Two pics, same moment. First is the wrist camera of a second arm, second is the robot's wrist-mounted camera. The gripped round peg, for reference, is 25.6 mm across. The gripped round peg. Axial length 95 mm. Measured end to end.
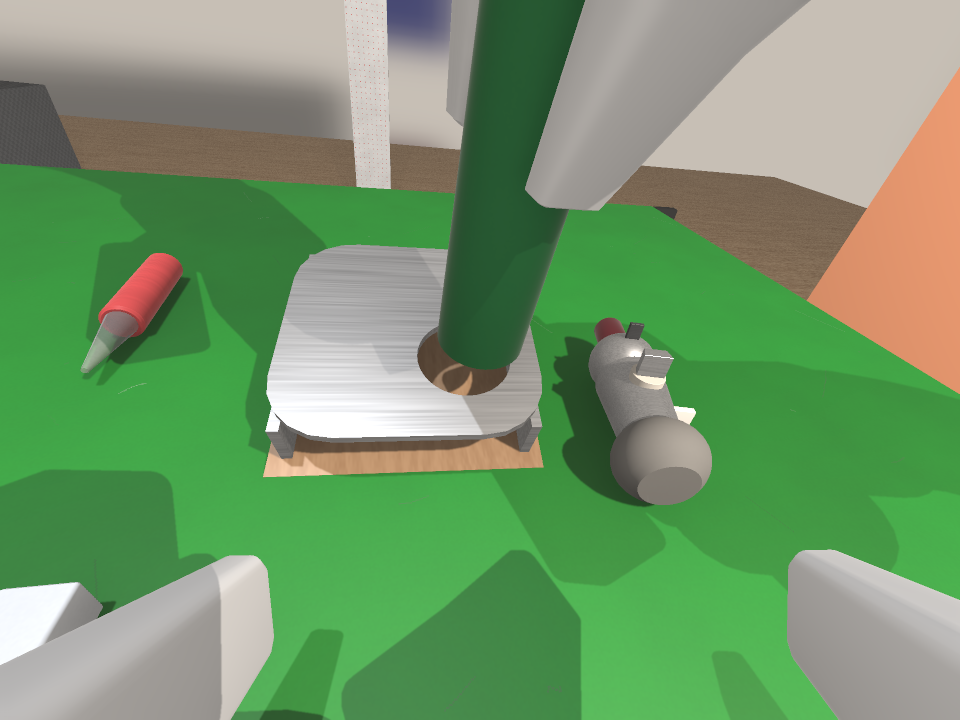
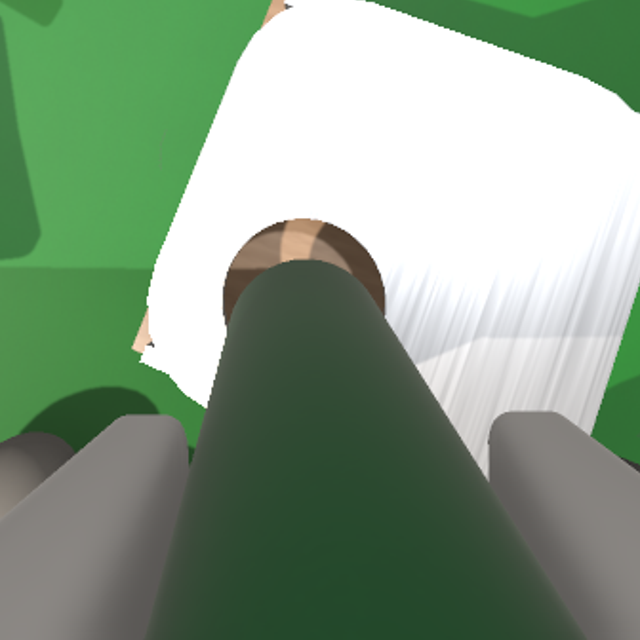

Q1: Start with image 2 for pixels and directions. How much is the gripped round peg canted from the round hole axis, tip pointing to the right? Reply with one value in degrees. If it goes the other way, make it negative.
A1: -4
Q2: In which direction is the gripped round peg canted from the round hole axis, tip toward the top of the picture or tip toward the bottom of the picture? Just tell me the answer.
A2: up
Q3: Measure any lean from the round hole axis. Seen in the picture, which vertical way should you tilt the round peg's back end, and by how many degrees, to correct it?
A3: Up, 4°
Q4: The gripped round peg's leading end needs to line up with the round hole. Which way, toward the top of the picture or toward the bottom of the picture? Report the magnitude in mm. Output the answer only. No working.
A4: up, 4.8 mm
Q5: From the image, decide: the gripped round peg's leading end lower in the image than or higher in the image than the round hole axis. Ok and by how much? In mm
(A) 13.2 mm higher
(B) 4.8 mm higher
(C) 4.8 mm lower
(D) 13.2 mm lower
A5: C
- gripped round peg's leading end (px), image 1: x=480, y=337
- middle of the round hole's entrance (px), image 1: x=464, y=356
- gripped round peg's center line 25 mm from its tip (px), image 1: x=496, y=267
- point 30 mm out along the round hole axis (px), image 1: x=477, y=281
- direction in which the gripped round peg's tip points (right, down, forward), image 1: [-0.17, 0.68, 0.72]
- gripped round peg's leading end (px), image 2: x=305, y=337
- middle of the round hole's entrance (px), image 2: x=303, y=301
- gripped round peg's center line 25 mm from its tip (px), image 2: x=314, y=393
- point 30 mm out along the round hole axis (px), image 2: x=295, y=338
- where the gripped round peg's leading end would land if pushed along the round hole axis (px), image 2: x=306, y=330
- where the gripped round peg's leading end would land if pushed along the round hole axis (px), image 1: x=477, y=350
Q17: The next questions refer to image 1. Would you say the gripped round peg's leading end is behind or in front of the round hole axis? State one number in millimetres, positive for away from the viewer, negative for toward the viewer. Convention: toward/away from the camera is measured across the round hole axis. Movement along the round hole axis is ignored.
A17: 3.2
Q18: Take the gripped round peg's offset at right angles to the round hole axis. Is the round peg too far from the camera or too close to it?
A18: Too far from the camera, by 3.2 mm.
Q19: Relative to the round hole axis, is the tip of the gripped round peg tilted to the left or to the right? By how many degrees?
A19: left, 1°
